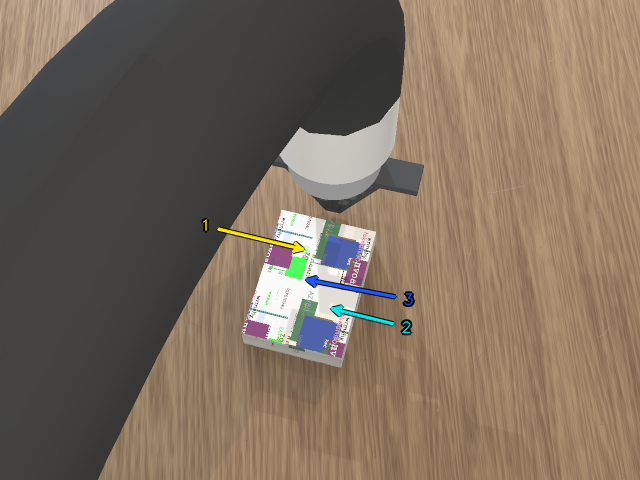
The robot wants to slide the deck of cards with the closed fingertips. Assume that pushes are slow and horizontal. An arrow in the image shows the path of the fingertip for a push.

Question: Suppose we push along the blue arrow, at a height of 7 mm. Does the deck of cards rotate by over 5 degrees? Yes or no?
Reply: Yes
